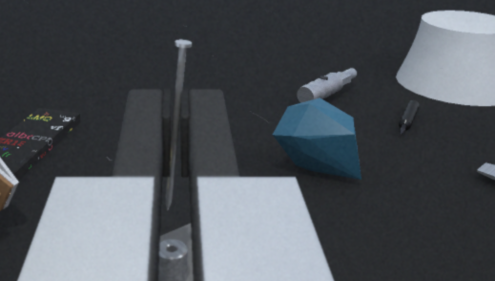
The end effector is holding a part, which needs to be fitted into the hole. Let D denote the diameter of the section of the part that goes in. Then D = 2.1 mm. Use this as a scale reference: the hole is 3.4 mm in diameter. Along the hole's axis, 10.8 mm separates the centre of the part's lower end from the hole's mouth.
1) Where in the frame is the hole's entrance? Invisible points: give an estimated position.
(171, 248)
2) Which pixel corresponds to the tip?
(167, 210)
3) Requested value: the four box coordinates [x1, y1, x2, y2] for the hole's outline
[166, 244, 177, 251]
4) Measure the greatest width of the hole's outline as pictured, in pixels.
11
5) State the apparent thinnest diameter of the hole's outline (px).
7
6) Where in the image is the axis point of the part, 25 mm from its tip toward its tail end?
(174, 136)
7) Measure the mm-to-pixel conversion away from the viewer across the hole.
2.0
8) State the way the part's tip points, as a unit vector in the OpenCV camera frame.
[-0.09, 0.94, 0.32]
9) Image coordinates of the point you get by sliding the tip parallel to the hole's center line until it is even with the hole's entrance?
(167, 239)
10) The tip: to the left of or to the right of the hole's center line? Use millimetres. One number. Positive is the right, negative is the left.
-1.3
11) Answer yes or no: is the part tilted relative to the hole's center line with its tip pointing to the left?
Yes
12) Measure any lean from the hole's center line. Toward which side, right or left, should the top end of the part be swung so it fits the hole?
left
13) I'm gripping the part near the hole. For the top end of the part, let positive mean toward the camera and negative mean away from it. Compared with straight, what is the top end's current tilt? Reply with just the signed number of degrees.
-2.0
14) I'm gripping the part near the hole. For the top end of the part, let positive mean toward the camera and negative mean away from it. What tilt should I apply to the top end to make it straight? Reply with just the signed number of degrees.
2.0
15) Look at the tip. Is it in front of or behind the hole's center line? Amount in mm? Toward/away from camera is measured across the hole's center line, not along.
4.3 mm behind
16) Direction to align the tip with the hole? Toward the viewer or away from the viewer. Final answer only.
Toward
